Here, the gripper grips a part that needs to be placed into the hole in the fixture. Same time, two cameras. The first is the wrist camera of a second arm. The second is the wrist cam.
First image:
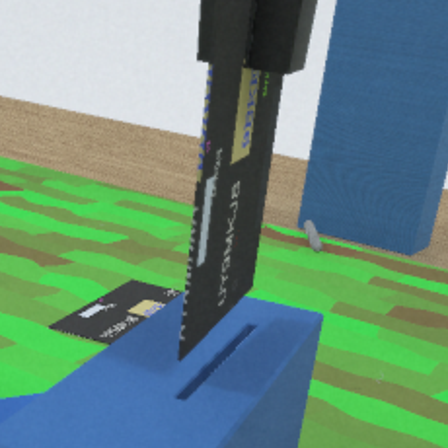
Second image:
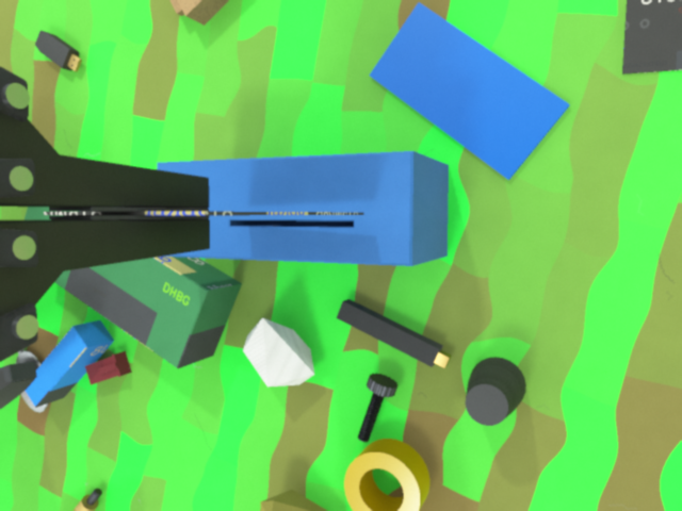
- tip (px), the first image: (219, 320)
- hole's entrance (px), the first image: (220, 356)
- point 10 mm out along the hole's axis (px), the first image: (226, 318)
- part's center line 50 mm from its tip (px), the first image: (245, 111)
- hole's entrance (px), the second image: (288, 223)
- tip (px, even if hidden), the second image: (299, 213)
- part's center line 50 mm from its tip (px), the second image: (213, 213)
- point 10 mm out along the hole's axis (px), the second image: (275, 223)
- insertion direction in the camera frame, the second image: [0.40, -0.06, 0.92]
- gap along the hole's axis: 6.1 mm
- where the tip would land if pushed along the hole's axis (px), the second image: (306, 213)
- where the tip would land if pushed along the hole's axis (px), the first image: (215, 343)
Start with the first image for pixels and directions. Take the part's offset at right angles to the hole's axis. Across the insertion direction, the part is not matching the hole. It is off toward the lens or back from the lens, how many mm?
Back from the lens, 8.7 mm.
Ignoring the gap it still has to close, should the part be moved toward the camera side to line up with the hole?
Yes
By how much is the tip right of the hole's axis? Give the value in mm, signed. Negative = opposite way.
-1.6
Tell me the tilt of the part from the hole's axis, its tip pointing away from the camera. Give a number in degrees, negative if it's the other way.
3
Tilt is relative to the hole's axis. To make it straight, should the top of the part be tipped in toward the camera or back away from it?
It should be tipped 3 degrees back away from the camera.
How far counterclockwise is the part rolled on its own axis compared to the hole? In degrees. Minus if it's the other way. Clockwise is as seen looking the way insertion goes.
0
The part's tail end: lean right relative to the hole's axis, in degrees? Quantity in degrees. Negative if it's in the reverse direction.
0
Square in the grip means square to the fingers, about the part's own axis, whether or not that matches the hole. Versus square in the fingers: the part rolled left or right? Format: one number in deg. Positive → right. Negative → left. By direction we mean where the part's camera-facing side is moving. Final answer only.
0
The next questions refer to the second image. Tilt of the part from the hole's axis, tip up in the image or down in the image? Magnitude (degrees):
0°
